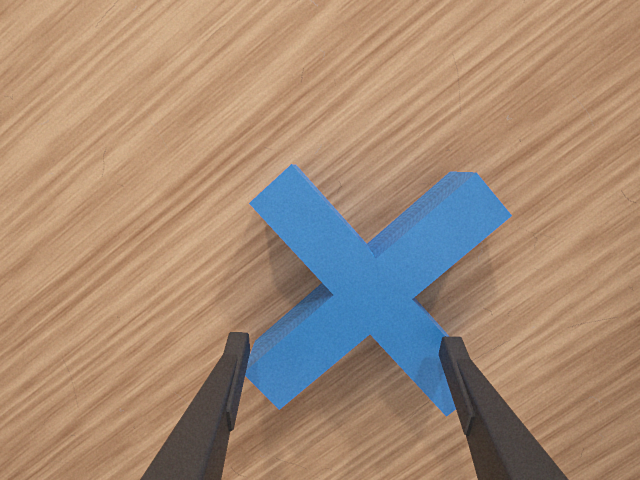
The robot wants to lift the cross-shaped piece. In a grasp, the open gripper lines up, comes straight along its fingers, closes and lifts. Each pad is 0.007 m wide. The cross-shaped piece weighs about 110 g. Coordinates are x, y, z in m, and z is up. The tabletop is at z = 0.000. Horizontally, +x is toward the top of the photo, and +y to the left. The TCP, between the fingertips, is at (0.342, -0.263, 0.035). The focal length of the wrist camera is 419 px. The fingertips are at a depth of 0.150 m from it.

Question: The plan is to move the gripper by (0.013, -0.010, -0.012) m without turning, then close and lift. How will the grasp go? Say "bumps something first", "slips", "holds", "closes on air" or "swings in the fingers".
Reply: holds
